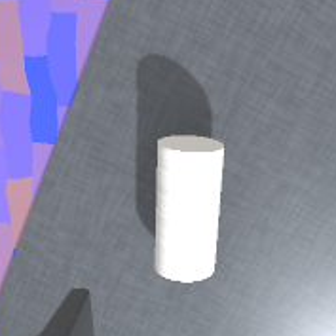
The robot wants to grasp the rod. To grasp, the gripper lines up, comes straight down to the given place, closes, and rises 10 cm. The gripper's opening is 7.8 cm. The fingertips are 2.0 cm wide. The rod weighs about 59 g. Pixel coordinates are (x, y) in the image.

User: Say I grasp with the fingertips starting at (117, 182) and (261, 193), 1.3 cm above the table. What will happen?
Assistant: It's held firmly, and lifts cleanly.
